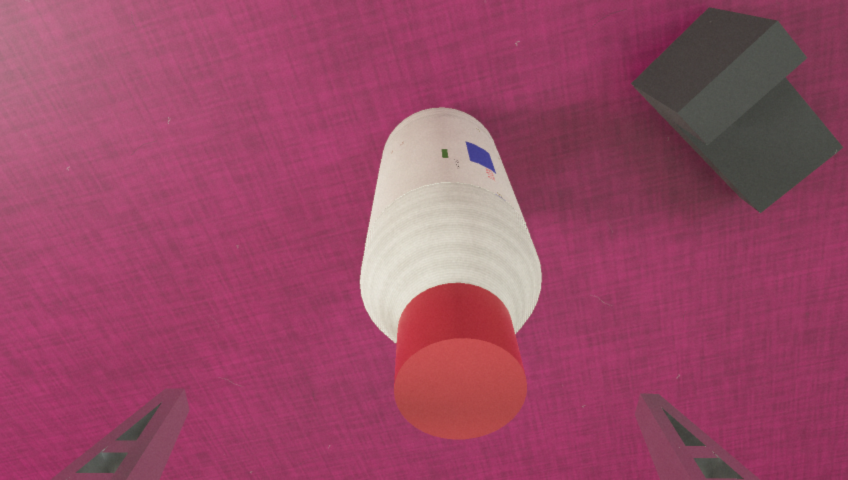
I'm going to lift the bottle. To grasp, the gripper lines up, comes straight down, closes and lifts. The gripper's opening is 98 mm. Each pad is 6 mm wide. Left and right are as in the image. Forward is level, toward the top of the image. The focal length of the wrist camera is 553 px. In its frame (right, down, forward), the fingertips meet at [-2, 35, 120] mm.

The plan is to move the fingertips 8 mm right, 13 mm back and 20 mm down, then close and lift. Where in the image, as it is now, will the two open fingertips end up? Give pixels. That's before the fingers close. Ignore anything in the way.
[256, 382] and [631, 386]

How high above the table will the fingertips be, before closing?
116 mm

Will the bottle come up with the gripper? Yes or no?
No
